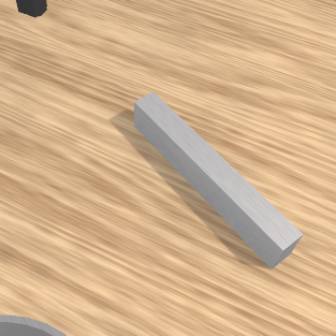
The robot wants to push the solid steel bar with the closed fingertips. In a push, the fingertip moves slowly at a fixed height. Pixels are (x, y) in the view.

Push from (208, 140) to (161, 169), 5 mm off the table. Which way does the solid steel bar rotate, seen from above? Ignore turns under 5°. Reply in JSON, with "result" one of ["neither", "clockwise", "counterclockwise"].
{"result": "counterclockwise"}
